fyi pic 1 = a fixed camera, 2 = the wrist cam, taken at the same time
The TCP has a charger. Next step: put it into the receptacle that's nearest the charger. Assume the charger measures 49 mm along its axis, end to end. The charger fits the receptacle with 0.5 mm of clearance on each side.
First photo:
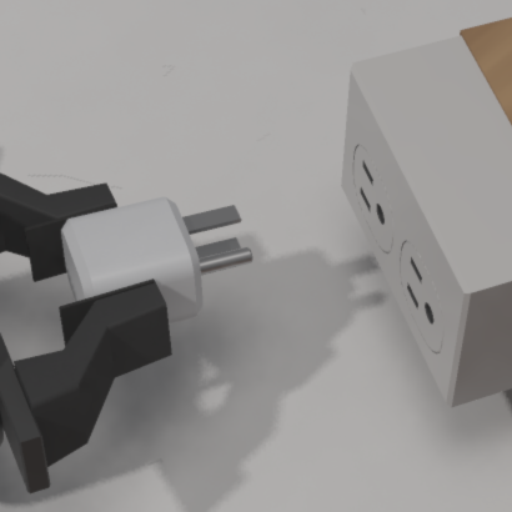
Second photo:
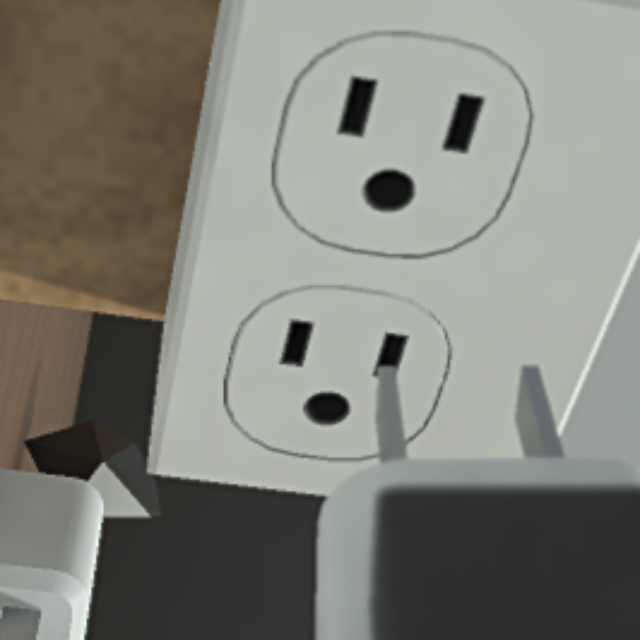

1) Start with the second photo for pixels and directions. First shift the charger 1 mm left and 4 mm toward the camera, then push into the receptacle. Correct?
Not yet. Turn the charger 11° clockwise, as seen from its rear end. Then make that move, and slide it straight in.
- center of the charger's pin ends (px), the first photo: (244, 241)
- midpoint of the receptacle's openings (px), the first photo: (373, 199)
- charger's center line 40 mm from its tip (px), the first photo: (106, 274)
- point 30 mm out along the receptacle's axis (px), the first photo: (276, 225)
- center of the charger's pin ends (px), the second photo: (451, 431)
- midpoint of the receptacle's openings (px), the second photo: (400, 151)
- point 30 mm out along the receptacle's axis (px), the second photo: (426, 319)
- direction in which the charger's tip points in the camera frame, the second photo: [-0.01, -0.50, 0.87]
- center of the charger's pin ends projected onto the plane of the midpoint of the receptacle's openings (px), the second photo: (409, 179)
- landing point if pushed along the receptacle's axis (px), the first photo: (378, 204)
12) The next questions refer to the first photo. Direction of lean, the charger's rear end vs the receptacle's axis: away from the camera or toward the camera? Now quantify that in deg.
away, 1°
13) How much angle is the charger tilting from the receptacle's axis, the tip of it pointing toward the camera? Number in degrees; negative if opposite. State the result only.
+1
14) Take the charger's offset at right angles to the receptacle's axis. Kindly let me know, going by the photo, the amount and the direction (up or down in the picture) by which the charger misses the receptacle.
Down, 2 mm
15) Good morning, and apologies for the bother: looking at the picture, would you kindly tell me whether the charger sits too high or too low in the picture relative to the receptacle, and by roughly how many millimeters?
Too low, by 2 mm
